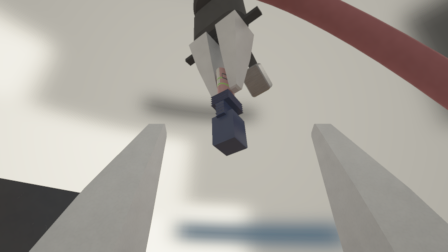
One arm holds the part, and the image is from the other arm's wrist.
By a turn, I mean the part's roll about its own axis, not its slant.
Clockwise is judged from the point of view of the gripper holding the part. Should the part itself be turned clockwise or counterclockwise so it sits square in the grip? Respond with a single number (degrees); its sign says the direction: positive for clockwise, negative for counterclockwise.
5
